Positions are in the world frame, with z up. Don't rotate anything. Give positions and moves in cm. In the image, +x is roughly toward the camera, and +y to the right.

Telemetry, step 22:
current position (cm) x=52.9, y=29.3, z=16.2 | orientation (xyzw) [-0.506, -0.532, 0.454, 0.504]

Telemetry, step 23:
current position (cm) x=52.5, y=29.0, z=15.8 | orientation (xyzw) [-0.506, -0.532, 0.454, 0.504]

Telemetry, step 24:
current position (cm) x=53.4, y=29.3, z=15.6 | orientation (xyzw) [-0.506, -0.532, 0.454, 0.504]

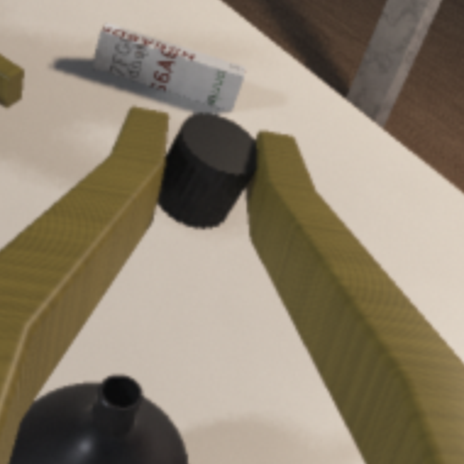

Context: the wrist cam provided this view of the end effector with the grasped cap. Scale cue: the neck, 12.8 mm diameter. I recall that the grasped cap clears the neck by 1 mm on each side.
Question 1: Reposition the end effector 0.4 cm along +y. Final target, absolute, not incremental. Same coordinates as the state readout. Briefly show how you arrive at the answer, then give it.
Now at x=53.4, y=29.3, z=15.6
Move by x=0.0, y=0.4, z=0.0
x: 53.4 + 0.0 = 53.4
y: 29.3 + 0.4 = 29.7
z: 15.6 + 0.0 = 15.6
Answer: x=53.4, y=29.7, z=15.6

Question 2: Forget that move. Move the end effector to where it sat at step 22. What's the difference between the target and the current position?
x=-0.5, y=0.0, z=0.6
